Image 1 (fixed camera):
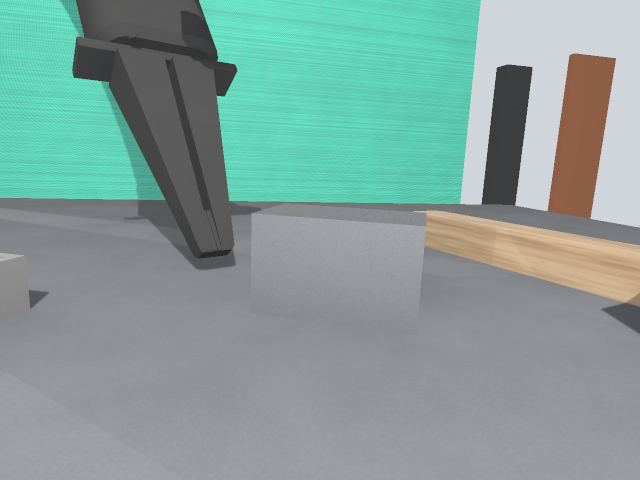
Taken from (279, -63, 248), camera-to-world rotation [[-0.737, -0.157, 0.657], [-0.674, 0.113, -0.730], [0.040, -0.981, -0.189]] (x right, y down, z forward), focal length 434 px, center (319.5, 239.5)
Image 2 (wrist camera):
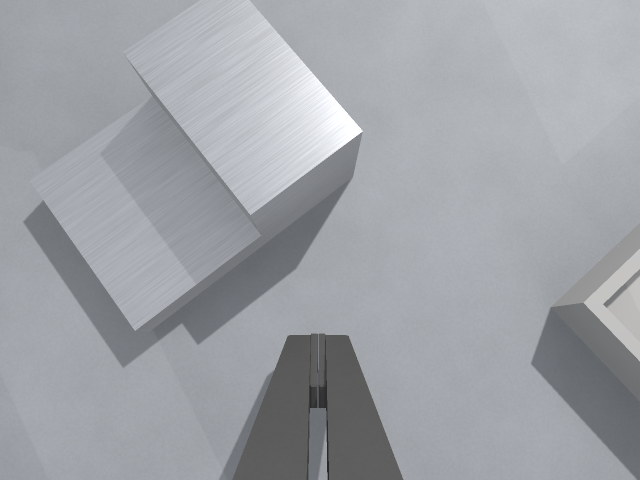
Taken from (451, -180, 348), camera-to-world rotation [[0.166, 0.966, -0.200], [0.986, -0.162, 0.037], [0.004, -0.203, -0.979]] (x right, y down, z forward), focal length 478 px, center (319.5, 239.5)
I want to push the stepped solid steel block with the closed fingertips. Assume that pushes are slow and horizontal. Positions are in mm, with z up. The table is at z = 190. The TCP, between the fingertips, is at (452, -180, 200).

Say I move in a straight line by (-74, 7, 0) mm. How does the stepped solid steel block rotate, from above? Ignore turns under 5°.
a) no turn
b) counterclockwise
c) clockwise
b
